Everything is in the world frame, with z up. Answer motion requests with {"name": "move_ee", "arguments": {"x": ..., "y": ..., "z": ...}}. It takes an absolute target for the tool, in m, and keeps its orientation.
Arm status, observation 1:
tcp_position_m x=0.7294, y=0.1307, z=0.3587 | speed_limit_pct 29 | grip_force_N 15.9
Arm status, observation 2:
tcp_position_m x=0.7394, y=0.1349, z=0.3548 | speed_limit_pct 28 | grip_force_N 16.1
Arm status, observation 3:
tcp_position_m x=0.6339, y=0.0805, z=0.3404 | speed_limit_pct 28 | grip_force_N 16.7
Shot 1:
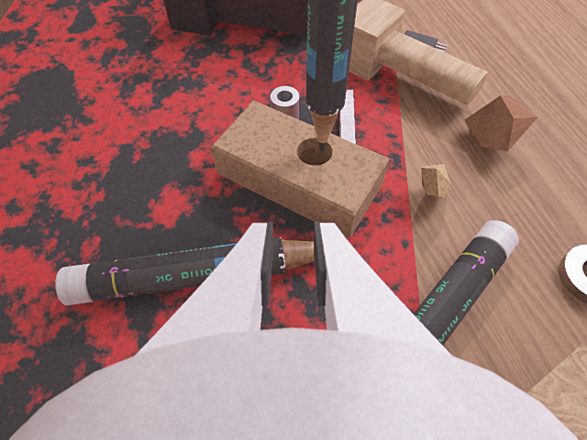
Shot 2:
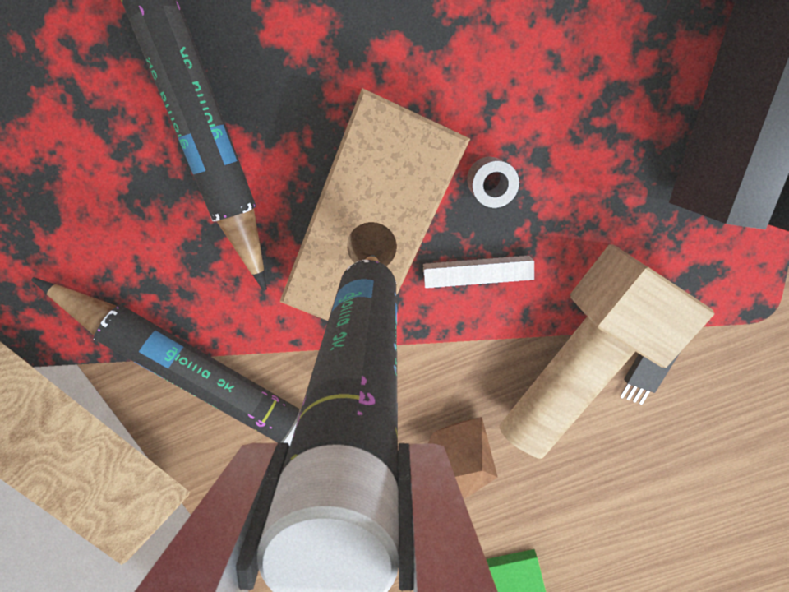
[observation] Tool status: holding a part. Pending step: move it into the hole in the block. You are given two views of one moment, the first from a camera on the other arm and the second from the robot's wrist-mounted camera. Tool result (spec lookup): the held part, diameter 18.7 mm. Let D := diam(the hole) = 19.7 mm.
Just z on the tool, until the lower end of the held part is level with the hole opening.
{"name": "move_ee", "arguments": {"x": 0.6339, "y": 0.0805, "z": 0.3391}}

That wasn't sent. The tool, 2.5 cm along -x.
{"name": "move_ee", "arguments": {"x": 0.6089, "y": 0.0805, "z": 0.3404}}
